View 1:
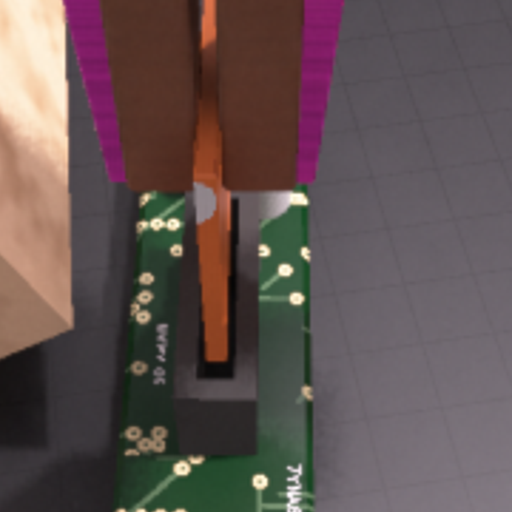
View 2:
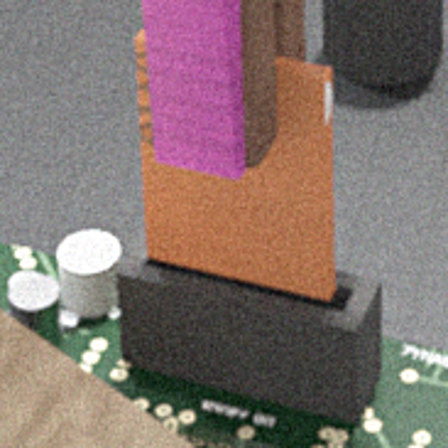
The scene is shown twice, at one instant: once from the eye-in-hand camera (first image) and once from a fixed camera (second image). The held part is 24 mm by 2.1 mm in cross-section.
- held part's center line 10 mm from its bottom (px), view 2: [237, 206]
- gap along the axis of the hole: 0 mm
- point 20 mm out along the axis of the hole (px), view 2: [243, 140]
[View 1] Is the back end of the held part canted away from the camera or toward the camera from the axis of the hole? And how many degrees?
0 deg
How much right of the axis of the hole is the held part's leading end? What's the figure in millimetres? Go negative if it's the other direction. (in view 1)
0
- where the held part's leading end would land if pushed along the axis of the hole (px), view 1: [219, 275]
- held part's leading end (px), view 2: [240, 273]
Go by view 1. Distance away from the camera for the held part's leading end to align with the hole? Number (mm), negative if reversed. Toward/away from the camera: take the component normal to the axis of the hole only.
-1
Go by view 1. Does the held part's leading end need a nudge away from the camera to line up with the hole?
no
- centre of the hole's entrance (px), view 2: [248, 276]
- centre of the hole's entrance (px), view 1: [219, 283]
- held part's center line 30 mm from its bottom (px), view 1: [210, 94]
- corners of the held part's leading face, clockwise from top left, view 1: [214, 196], [230, 196], [225, 362], [207, 361]
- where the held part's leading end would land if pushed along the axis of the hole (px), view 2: [240, 274]
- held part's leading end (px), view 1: [219, 275]
